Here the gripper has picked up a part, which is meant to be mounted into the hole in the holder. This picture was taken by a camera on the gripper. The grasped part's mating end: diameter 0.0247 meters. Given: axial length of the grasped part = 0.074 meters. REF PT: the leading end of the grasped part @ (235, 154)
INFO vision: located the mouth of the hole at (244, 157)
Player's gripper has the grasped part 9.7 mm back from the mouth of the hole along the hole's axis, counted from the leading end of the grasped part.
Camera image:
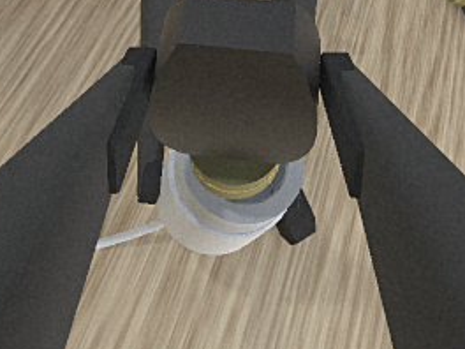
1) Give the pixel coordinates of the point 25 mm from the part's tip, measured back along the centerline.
(236, 122)

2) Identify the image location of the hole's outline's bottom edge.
(243, 202)

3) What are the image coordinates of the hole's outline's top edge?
(244, 115)

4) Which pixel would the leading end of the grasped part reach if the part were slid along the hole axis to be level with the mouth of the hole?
(227, 164)

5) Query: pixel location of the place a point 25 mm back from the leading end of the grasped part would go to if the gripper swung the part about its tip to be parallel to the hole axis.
(260, 123)

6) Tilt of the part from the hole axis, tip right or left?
Right

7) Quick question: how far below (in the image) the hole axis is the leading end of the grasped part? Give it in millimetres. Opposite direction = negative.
2.4

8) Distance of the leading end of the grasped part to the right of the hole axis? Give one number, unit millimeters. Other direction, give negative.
-5.0

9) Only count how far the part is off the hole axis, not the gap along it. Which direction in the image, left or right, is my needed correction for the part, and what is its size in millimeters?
Right, 5.0 mm
